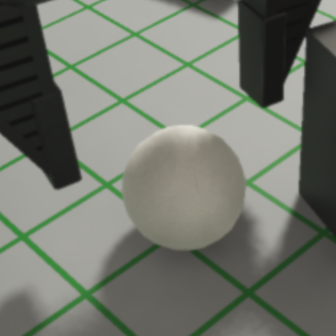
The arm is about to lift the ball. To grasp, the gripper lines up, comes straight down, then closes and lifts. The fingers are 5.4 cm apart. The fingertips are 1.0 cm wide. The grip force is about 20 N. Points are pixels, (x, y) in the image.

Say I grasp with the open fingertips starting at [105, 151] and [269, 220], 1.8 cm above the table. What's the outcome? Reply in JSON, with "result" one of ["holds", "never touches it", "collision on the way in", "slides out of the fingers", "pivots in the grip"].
{"result": "holds"}
